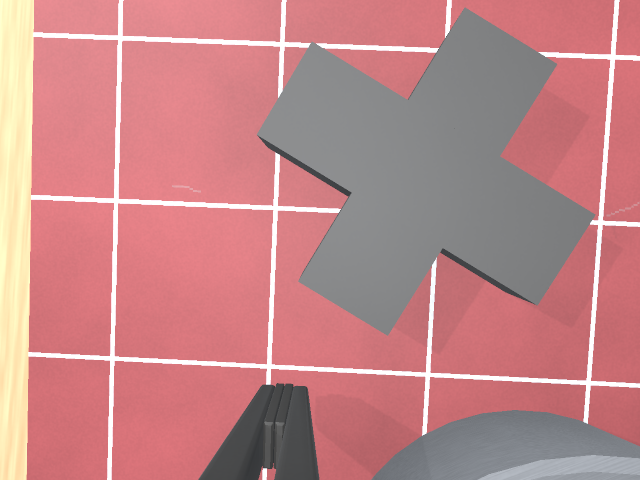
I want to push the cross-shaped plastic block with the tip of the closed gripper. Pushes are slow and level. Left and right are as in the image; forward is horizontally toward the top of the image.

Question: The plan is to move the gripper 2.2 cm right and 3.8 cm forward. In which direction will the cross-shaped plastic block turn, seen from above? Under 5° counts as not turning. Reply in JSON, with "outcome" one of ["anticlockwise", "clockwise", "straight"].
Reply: {"outcome": "straight"}
